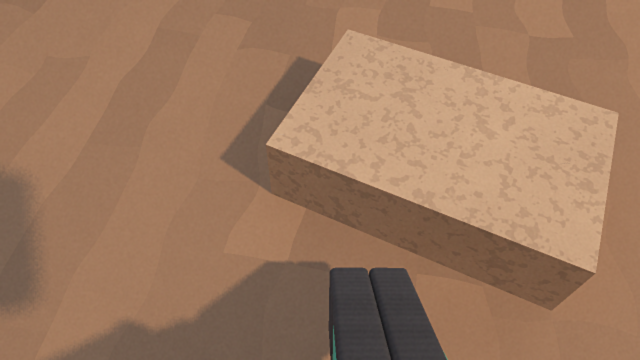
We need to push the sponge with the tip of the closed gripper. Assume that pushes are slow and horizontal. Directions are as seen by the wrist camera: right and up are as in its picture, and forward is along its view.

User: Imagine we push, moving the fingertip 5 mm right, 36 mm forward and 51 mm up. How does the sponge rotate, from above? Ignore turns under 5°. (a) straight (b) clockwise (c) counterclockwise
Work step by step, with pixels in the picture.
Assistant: The push goes from [367, 300] to [372, 118].
In the picture, it goes mostly up.
The center of mass is at [438, 154]. Projected to the push's height, it's at [443, 143].
The push's line passes left of the center of mass.
Pushing up, left of the center of mass, turns it clockwise.
Answer: b

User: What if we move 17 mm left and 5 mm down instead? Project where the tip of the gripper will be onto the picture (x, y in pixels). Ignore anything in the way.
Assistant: [301, 320]

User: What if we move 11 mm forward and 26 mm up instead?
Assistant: [363, 194]

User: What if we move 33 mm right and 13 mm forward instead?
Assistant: [482, 288]

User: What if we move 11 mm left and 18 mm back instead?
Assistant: [324, 322]
